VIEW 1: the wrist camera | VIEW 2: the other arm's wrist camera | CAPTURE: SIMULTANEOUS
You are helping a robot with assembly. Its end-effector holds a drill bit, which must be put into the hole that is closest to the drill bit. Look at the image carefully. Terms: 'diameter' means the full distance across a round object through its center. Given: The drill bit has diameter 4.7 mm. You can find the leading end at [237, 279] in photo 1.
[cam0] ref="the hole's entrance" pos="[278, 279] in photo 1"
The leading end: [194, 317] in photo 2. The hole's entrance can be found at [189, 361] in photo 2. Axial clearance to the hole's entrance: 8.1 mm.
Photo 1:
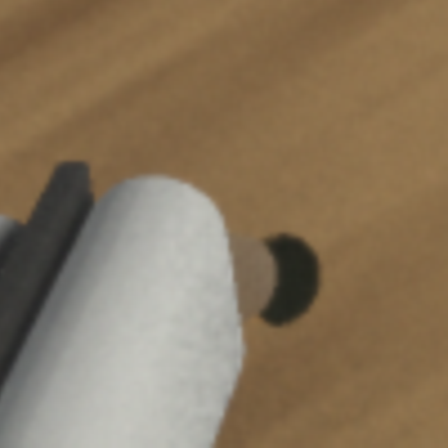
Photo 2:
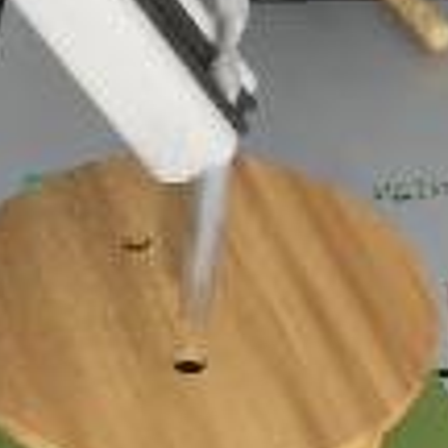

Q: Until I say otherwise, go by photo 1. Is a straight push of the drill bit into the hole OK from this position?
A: Yes. It's lined up and straight, so slide it straight in.
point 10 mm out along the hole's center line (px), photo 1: [229, 277]
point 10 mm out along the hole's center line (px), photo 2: [195, 307]
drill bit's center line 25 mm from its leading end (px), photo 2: [210, 173]
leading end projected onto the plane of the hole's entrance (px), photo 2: [188, 360]
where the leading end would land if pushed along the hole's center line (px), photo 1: [276, 281]
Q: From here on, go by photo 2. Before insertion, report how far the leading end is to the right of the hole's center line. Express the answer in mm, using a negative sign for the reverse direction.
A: -0.1
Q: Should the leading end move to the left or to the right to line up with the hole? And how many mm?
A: 0.1 mm right
